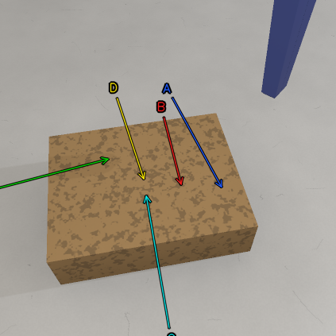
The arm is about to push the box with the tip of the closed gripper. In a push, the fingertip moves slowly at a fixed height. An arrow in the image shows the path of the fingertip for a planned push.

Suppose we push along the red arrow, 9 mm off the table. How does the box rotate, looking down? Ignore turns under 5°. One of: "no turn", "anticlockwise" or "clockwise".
clockwise
